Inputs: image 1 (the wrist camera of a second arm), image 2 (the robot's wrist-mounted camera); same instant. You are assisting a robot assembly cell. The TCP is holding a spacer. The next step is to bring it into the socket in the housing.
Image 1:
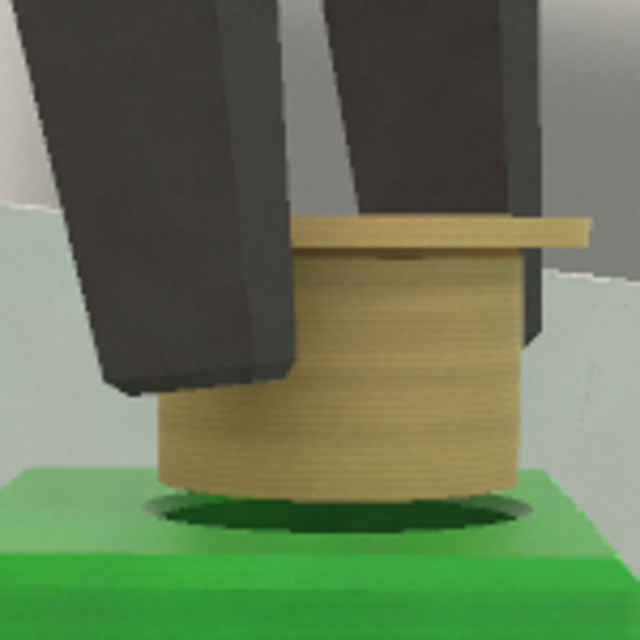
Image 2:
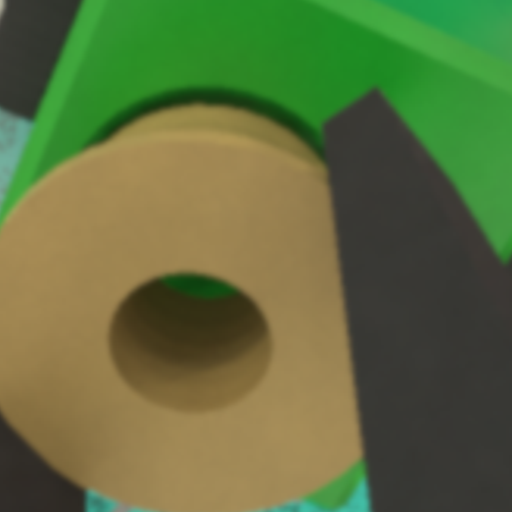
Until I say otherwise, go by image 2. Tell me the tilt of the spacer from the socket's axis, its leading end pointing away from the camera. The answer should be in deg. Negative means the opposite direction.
0
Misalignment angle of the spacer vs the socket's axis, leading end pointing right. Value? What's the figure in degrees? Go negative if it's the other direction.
0
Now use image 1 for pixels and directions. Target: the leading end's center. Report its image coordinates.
[337, 478]
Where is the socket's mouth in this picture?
[337, 506]
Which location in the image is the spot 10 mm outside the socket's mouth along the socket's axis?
[337, 365]
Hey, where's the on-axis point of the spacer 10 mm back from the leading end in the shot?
[338, 337]
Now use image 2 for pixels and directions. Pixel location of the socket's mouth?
[208, 226]
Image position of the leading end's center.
[206, 236]
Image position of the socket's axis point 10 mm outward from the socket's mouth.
[201, 279]
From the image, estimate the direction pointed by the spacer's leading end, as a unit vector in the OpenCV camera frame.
[0.08, -0.46, 0.88]
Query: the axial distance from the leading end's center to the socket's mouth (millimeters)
2.0
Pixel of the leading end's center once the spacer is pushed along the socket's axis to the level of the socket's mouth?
[208, 226]
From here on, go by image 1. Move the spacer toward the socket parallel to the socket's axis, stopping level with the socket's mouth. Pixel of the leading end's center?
[337, 506]
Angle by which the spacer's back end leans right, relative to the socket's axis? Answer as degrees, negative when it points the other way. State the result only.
0
